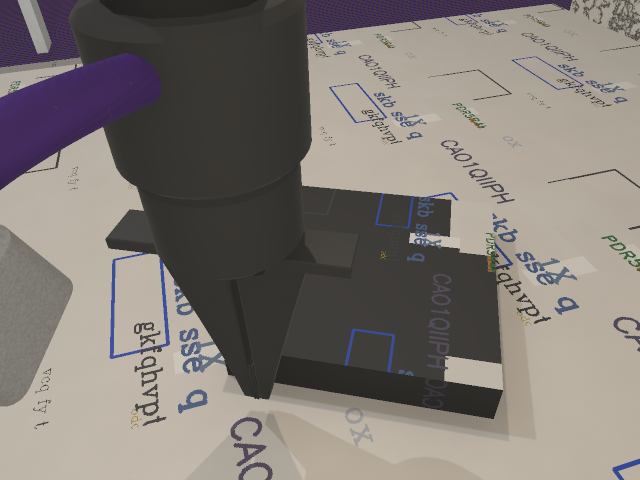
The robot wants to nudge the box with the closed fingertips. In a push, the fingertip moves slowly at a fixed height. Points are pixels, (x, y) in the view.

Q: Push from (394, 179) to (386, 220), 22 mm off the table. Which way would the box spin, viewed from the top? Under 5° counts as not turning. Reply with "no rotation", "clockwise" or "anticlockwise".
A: no rotation
